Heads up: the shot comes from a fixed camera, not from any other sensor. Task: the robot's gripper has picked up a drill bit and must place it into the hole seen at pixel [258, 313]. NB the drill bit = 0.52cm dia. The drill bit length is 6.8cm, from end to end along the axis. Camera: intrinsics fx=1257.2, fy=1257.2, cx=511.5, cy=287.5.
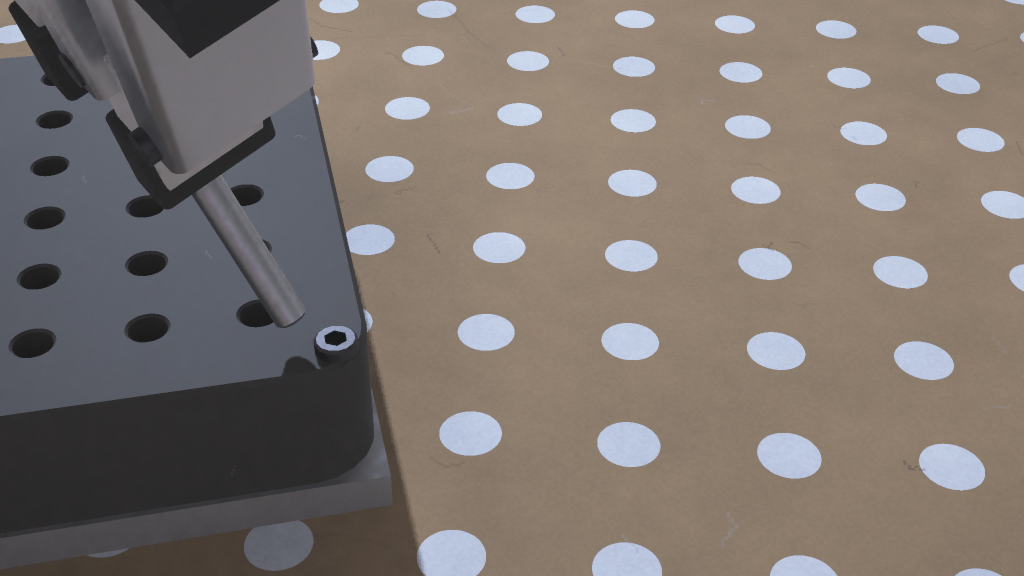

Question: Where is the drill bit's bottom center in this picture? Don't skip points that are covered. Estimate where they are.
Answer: (292, 320)
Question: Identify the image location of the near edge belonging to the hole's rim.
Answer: (260, 325)
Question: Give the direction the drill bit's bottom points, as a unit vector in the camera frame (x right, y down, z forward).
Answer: [0.45, 0.81, 0.37]
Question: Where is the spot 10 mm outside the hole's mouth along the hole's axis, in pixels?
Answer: (251, 263)
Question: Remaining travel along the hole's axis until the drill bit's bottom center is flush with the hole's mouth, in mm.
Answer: 4.5 mm
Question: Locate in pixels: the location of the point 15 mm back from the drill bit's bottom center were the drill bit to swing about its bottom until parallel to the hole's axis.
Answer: (283, 241)
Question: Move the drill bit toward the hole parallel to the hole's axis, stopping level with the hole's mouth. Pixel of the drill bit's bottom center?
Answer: (295, 341)
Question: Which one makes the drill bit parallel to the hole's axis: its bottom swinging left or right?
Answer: left
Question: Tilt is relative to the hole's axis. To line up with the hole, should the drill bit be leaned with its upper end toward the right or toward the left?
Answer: Its upper end should be leaned toward the right.
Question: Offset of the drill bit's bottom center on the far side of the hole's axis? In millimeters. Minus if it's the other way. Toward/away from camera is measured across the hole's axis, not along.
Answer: -8.4
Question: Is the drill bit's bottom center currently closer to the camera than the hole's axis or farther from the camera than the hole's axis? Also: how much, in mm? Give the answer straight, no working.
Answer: 8.4 mm closer
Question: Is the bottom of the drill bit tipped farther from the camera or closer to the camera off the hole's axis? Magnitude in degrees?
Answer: 19 deg closer
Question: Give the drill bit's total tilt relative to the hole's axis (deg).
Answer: 30
